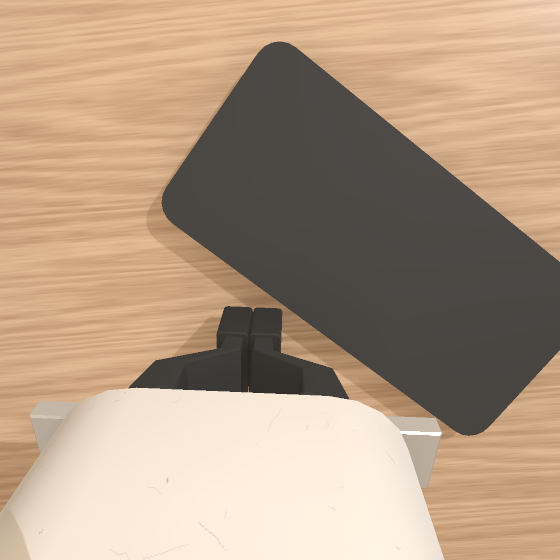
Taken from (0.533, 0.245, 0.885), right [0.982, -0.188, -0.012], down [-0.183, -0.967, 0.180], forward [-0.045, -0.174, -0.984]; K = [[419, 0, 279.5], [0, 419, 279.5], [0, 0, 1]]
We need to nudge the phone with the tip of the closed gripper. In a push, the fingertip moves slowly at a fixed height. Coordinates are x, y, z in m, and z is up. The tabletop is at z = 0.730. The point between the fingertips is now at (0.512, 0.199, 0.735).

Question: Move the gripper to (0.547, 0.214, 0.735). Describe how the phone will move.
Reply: It slides along with almost no turn.
